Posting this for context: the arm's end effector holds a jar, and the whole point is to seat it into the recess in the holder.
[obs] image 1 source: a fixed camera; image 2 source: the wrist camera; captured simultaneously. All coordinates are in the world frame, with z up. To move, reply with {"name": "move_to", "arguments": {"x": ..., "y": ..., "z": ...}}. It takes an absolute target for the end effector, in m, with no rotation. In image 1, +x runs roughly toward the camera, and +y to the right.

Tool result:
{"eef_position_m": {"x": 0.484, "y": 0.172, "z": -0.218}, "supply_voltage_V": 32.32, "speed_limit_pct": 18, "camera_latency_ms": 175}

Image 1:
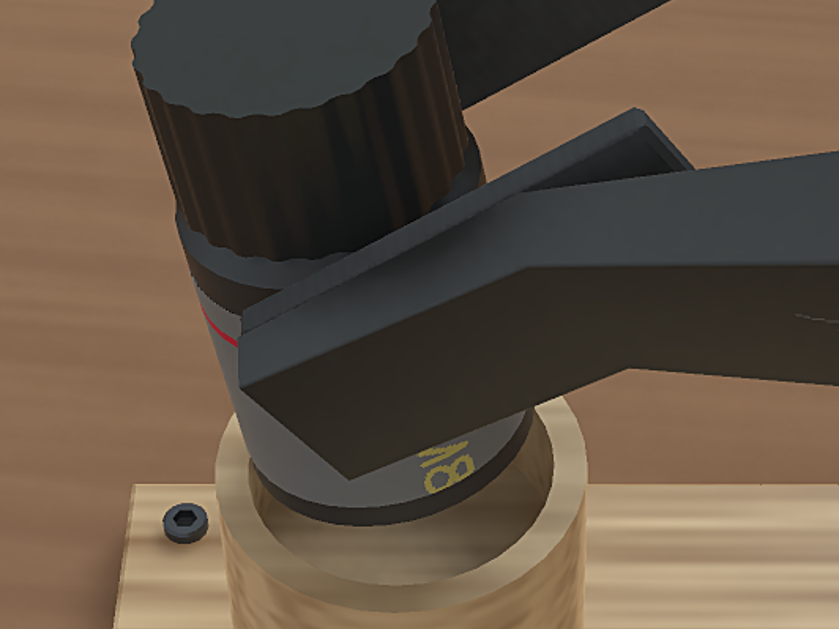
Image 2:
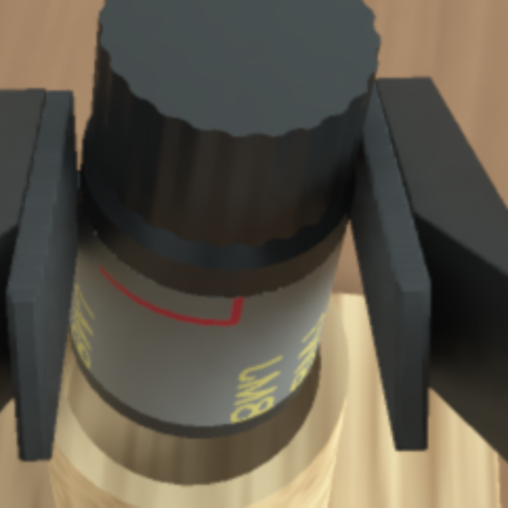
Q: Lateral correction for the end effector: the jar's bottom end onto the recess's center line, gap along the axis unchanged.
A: {"name": "move_to", "arguments": {"x": 0.484, "y": 0.172, "z": -0.218}}
